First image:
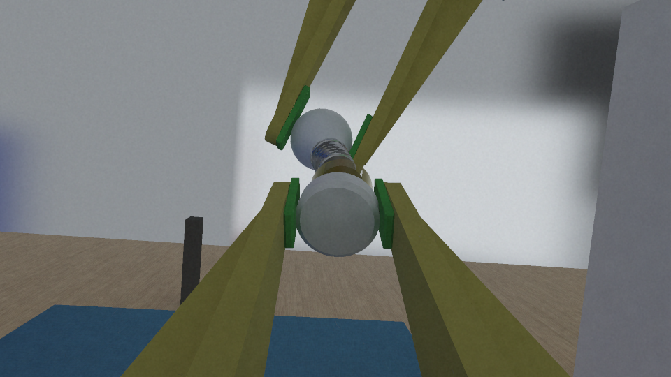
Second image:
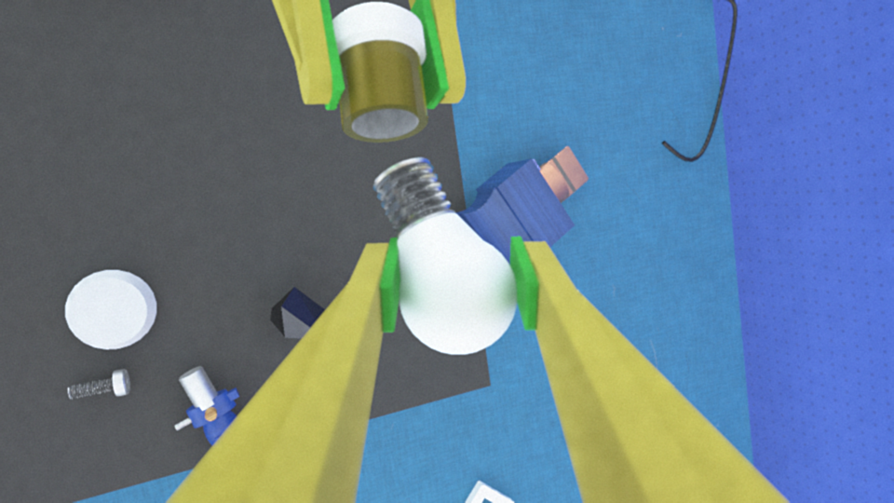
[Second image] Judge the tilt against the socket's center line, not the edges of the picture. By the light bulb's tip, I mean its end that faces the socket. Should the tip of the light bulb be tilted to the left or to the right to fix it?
The tip should be tilted to the right.
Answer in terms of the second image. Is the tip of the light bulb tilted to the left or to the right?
The tip is tilted to the left.
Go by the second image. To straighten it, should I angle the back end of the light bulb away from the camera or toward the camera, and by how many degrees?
Away from the camera, 2 degrees
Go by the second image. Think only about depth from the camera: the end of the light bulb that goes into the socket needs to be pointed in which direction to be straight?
Toward the camera
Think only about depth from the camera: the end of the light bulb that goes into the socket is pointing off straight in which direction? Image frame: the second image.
Away from the camera
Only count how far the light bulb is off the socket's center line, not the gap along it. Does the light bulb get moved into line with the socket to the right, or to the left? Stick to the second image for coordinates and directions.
left
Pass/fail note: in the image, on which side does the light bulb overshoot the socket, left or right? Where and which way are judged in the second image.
Right
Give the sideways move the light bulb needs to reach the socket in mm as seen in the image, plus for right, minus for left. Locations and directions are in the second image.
-2 mm
